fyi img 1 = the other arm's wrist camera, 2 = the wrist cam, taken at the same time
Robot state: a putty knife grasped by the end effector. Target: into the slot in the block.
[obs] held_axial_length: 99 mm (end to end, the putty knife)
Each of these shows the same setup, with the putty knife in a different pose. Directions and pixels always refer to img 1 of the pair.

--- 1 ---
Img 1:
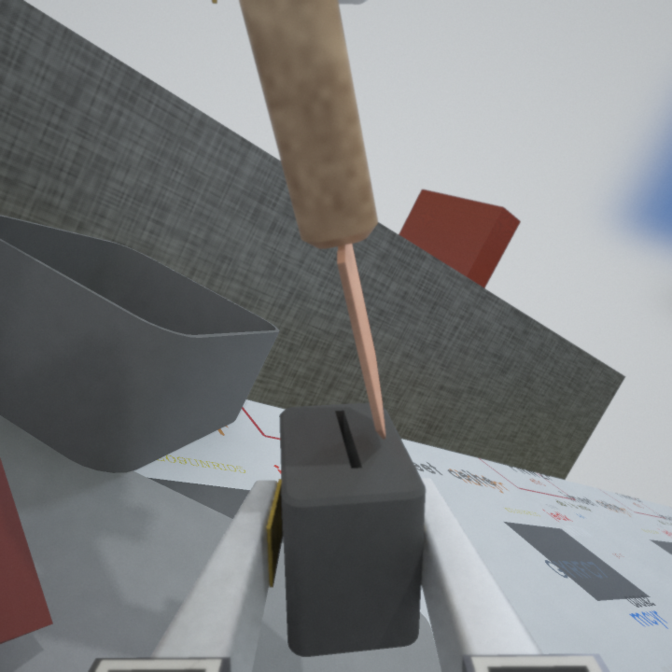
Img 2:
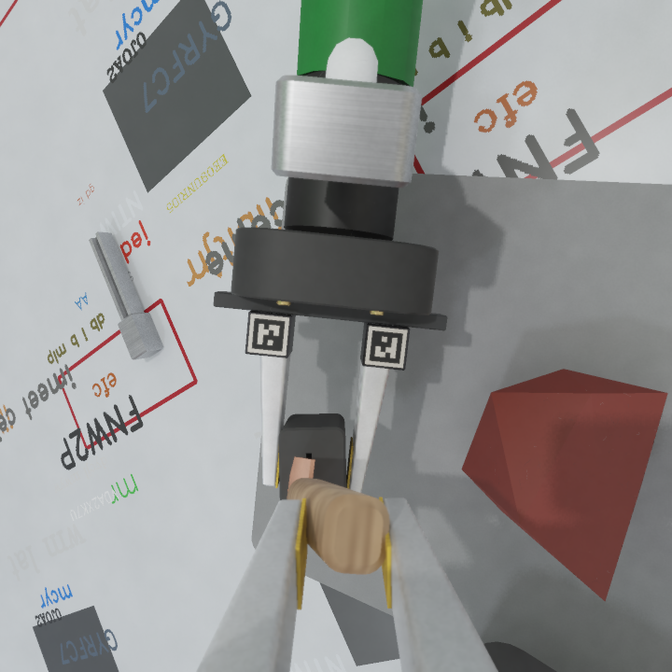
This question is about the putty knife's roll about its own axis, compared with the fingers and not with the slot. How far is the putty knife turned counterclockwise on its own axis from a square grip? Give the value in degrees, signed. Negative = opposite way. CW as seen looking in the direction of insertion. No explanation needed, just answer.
-8
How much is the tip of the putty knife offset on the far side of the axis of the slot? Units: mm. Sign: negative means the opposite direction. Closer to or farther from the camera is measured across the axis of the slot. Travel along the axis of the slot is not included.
1.5
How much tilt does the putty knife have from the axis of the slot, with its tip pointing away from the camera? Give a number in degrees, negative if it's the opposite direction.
15
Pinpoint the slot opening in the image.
[347, 436]
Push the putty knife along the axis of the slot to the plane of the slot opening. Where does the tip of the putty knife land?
[382, 433]
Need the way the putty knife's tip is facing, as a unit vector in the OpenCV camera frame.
[0.21, 0.85, 0.49]

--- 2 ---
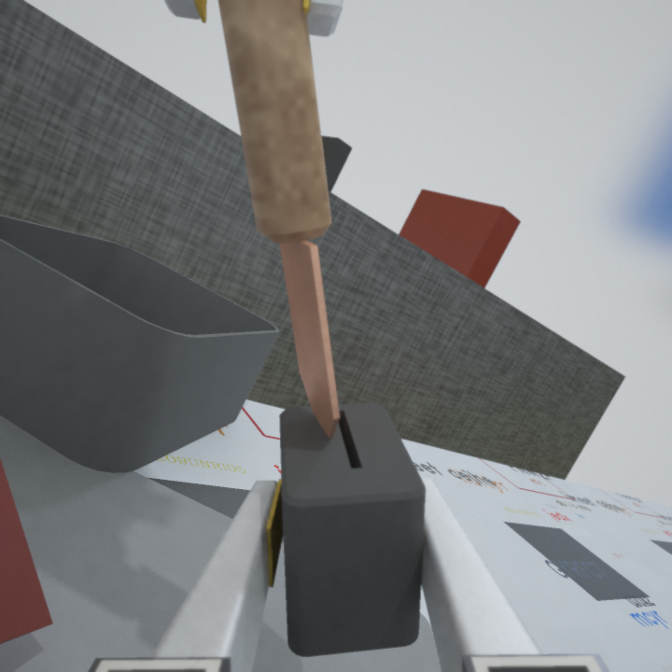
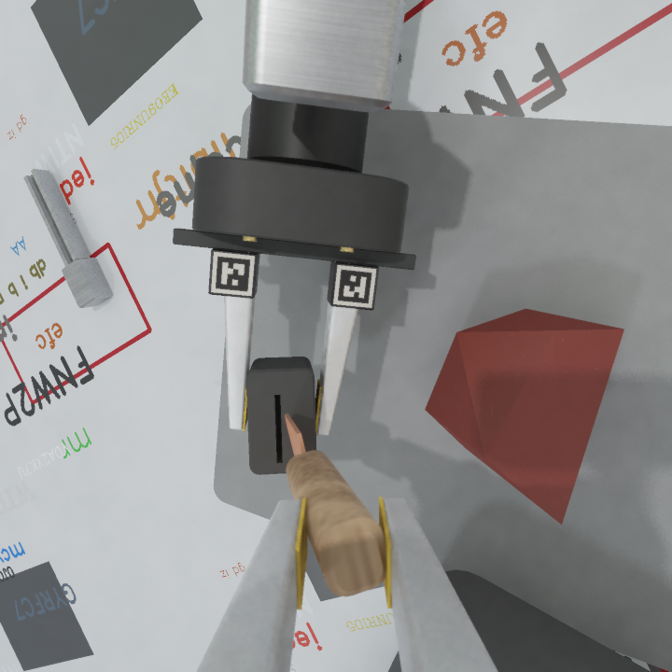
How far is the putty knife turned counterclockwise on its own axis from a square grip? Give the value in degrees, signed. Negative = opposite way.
13
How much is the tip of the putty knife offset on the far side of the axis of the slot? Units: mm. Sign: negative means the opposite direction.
4.7
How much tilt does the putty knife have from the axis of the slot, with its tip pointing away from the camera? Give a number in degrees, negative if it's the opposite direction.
4
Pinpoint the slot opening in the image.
[347, 436]
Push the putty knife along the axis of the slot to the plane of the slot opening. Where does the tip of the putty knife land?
[322, 426]
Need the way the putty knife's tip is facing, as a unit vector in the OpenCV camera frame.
[0.12, 0.93, 0.35]

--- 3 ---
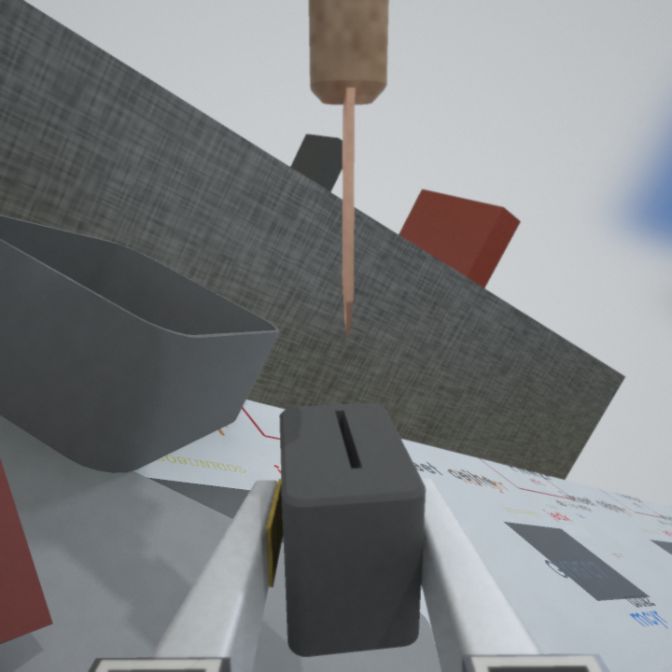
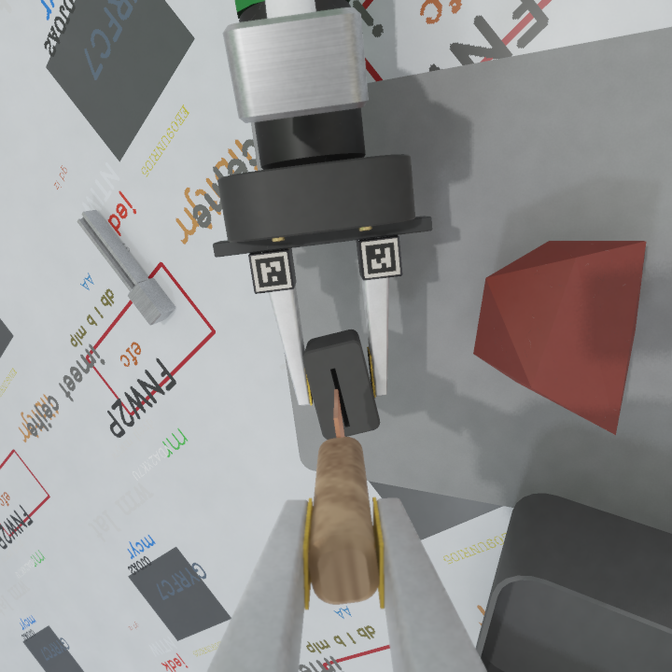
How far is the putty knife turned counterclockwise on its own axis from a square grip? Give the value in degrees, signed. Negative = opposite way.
7
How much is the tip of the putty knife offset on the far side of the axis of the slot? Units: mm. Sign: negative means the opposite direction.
0.3
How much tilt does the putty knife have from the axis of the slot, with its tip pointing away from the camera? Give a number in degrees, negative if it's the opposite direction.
0
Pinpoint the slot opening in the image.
[347, 436]
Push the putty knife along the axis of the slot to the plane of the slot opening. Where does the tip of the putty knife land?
[347, 435]
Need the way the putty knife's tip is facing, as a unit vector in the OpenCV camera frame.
[0.00, 0.96, 0.28]
